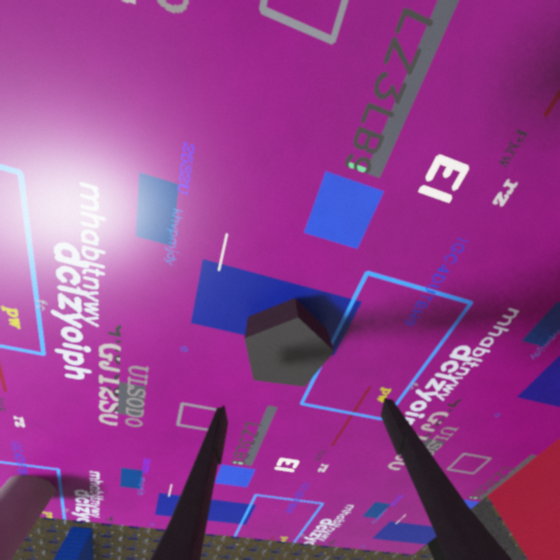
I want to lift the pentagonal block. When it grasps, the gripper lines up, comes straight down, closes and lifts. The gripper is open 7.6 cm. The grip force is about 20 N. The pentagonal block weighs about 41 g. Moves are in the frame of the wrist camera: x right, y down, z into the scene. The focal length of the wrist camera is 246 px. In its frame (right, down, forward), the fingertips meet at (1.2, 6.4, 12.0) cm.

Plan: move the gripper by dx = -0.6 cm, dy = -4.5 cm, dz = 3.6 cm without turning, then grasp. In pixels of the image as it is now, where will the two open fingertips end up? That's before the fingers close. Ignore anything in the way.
(229, 312) and (349, 307)

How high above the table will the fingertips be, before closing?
0.6 cm

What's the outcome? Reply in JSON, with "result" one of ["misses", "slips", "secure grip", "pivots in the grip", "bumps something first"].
{"result": "slips"}

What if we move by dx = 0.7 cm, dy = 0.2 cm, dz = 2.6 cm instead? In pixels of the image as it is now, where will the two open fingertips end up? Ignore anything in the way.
(248, 393) and (376, 387)

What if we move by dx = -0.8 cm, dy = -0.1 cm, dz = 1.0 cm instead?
(216, 403) and (359, 396)
